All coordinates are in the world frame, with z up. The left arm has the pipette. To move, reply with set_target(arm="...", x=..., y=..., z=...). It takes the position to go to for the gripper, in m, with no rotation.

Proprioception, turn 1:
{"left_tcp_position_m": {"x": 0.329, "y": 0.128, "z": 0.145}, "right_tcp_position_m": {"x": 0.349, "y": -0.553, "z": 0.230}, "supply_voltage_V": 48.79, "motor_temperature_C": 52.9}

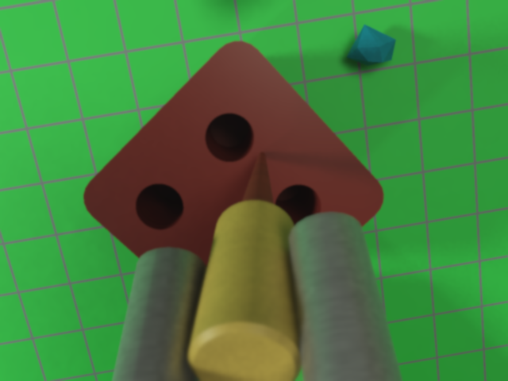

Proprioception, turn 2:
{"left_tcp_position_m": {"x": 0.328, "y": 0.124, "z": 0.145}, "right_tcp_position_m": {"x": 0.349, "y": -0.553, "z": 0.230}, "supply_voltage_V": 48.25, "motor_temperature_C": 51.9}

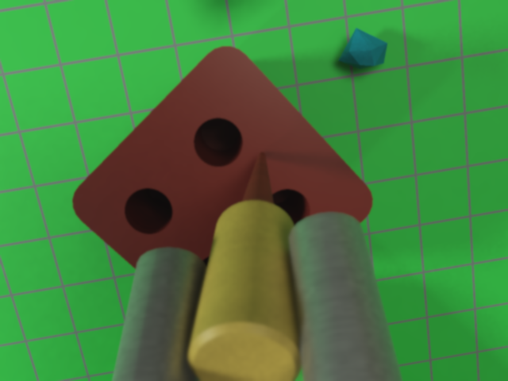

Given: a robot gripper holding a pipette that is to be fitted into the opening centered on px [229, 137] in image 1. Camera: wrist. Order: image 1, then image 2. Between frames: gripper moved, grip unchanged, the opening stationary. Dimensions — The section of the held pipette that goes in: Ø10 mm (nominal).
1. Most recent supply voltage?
48.25 V
